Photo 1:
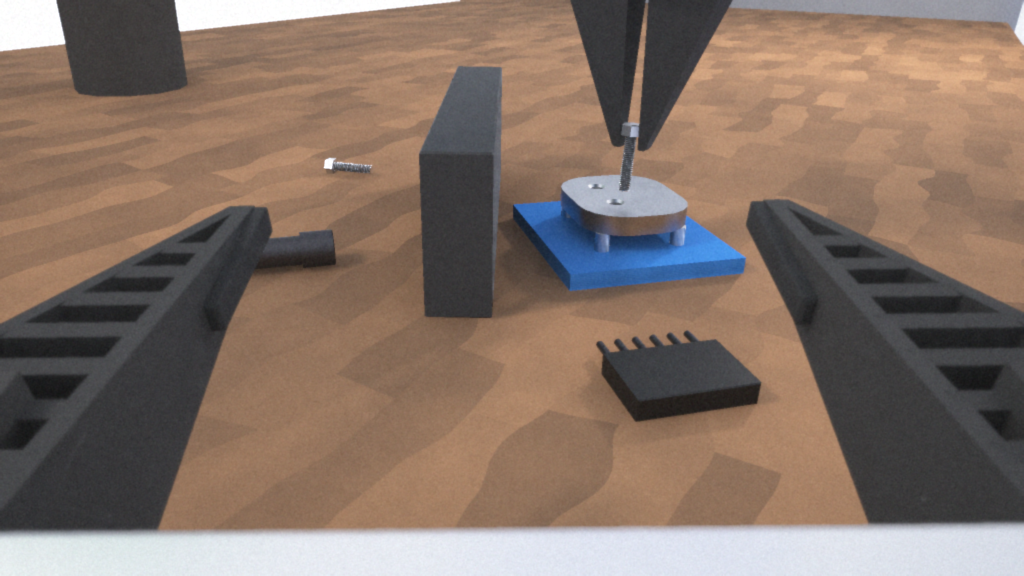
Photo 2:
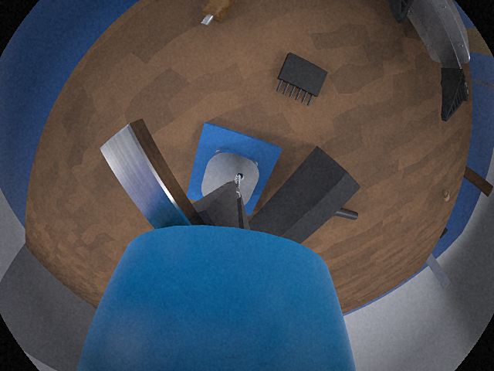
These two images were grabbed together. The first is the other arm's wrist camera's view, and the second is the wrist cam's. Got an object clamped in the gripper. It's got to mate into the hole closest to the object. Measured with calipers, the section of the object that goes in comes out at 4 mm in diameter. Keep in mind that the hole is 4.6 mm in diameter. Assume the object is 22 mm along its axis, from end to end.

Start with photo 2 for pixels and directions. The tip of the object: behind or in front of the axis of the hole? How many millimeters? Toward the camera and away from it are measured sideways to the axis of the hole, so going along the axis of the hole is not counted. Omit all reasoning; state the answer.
2.4 mm in front
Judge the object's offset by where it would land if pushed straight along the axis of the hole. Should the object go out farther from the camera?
Yes
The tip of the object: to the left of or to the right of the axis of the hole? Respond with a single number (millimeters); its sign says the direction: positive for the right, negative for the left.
-1.0
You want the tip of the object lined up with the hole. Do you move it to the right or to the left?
right
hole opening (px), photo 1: (615, 202)
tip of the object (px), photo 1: (623, 190)
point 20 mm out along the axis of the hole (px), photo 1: (620, 144)
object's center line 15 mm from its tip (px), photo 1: (629, 146)
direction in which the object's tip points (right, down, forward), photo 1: [-0.07, 0.93, 0.36]
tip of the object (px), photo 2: (238, 176)
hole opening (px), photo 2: (239, 176)
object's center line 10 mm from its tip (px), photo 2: (236, 184)
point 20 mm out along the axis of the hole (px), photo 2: (239, 191)
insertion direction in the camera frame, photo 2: [-0.03, -0.51, 0.86]
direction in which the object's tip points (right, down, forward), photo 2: [0.05, -0.53, 0.85]
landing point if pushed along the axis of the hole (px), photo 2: (238, 173)
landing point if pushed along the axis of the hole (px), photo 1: (622, 203)
